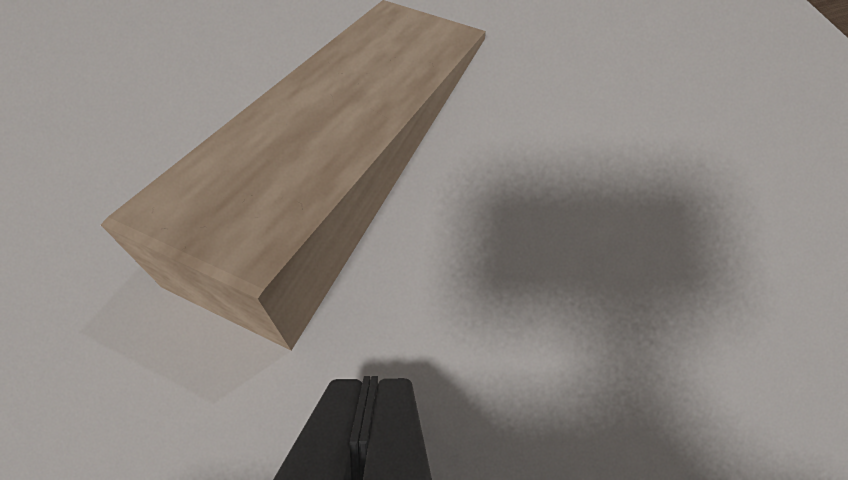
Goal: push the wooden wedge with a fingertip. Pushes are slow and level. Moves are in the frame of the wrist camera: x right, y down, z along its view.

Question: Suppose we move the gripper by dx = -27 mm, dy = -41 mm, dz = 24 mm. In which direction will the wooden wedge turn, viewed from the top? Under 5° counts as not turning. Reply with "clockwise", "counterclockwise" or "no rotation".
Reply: clockwise

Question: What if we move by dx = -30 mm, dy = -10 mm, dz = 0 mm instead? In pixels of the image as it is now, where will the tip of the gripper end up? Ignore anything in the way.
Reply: (214, 357)

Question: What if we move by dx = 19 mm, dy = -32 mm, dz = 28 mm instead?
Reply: (461, 242)
